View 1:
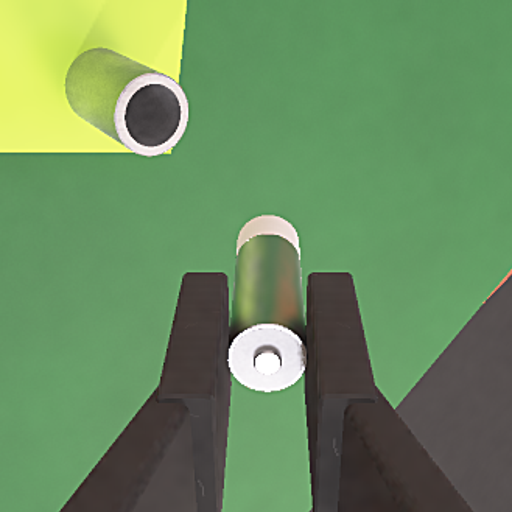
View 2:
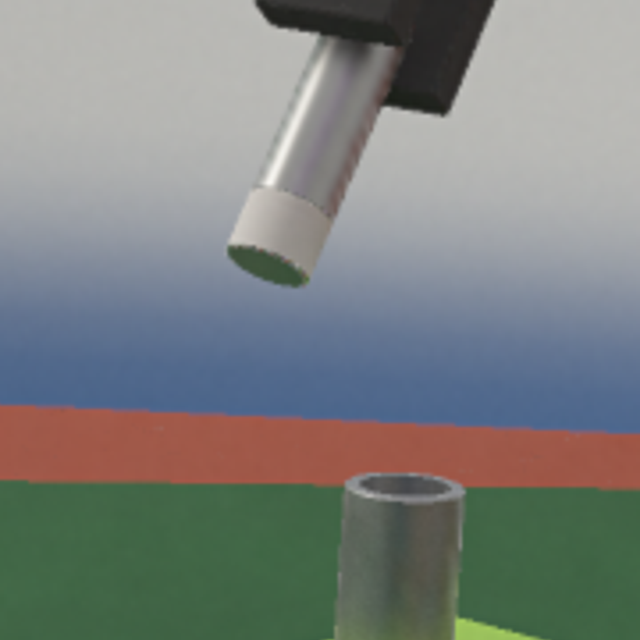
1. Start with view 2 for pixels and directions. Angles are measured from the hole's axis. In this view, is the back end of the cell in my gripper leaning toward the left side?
No
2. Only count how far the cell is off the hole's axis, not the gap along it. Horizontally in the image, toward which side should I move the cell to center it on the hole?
The right.
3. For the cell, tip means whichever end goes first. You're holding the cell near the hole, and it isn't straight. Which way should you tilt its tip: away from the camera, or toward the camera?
away
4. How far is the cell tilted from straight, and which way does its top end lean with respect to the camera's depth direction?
30 degrees, top end away from the camera
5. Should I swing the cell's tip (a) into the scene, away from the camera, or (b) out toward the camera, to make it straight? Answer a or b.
a
